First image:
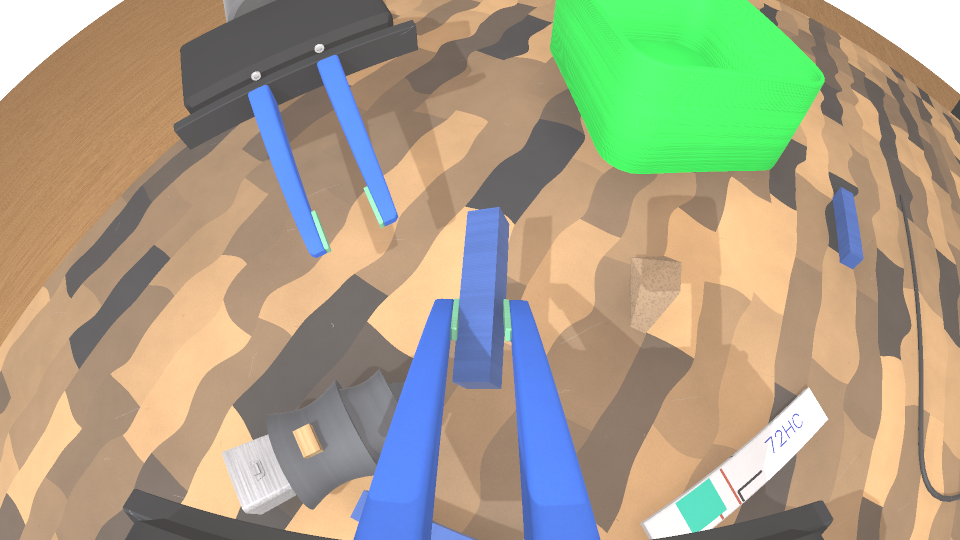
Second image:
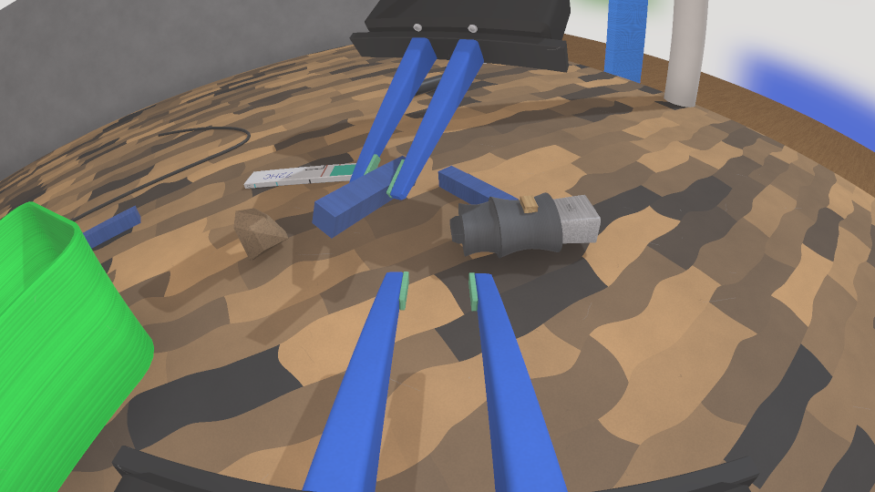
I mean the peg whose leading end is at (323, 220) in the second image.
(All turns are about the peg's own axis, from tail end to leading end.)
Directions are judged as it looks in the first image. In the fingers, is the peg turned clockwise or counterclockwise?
counterclockwise

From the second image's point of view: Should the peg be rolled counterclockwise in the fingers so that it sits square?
yes

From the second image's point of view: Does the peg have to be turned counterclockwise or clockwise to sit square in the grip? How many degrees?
20.4° counterclockwise
